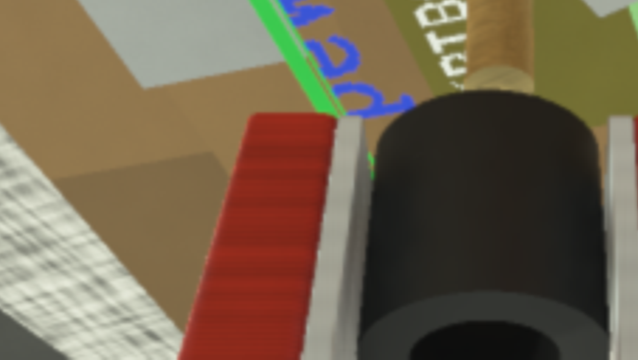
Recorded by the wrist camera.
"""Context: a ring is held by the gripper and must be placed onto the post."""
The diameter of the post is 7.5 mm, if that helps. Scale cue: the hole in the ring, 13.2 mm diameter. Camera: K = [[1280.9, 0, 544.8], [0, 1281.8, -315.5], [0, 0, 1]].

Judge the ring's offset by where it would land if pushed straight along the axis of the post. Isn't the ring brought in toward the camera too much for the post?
Yes

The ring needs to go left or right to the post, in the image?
Right

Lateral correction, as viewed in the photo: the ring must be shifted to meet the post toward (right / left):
Right

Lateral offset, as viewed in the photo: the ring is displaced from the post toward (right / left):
Left
